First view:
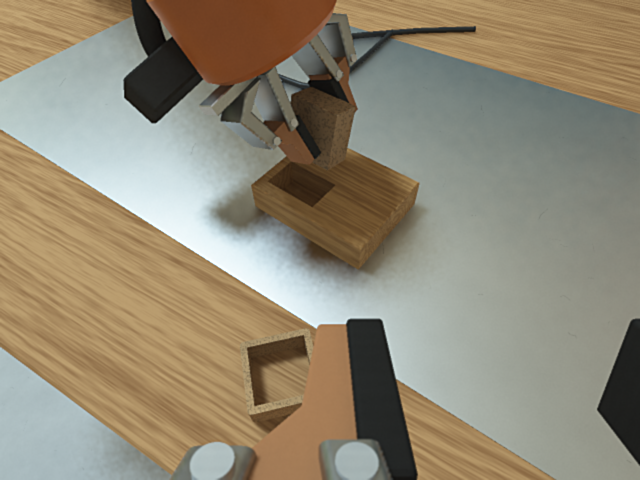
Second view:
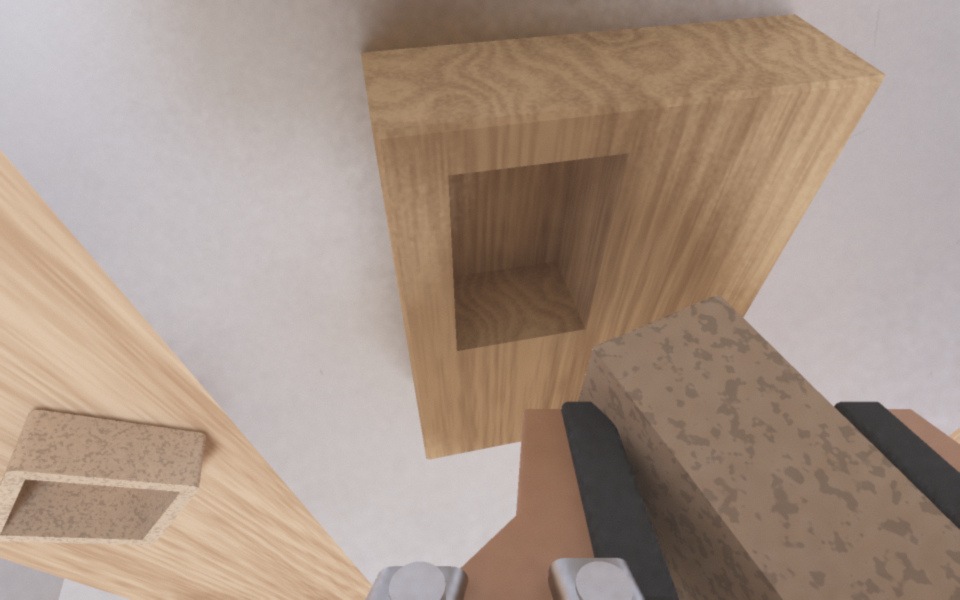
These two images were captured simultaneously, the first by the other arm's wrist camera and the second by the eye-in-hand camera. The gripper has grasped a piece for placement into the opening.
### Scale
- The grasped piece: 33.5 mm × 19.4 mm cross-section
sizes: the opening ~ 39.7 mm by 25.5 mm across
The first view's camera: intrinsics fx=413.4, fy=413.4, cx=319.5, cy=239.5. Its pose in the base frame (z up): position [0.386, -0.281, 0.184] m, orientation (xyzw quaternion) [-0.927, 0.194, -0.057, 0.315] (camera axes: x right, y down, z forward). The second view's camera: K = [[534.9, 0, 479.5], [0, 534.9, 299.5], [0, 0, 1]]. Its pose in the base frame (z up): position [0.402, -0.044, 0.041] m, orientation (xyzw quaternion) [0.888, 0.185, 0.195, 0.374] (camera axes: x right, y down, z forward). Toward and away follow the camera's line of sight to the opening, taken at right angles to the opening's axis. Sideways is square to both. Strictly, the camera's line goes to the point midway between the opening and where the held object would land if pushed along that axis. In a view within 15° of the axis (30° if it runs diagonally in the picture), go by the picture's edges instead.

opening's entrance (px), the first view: (301, 183)
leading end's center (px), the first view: (315, 154)
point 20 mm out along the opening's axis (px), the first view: (299, 161)
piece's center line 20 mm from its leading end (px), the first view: (319, 126)
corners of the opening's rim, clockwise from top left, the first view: (267, 181), (291, 161), (335, 185), (312, 207)
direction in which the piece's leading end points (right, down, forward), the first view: [-0.14, 0.73, 0.67]
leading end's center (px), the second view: (628, 389)
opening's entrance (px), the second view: (530, 267)
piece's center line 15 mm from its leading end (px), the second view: (696, 478)
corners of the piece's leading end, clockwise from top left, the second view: (591, 345), (718, 293), (652, 418), (558, 463)
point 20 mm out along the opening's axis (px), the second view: (568, 366)
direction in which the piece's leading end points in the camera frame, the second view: [-0.43, -0.69, 0.58]
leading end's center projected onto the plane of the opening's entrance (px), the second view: (579, 282)
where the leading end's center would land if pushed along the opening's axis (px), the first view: (316, 179)
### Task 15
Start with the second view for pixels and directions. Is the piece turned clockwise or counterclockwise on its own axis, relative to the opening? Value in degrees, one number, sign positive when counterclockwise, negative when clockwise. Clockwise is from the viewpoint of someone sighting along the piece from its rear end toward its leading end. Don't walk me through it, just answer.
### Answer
0
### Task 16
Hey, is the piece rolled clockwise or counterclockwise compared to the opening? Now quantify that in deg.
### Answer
0°
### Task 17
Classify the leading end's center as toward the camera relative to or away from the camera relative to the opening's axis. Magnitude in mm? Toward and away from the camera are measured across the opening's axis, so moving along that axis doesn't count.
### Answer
8.8 mm away
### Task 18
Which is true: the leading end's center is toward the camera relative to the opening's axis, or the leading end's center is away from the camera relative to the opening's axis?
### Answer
away
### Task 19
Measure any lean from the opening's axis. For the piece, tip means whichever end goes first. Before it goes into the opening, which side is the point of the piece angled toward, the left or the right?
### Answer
It's angled toward the left.
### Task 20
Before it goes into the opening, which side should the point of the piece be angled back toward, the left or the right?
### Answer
It should be angled back toward the right.
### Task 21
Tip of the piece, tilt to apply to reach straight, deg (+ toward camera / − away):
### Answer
-6°
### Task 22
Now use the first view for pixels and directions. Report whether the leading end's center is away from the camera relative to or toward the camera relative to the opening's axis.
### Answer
away
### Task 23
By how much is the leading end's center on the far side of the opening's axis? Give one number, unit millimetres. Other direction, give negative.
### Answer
3.3
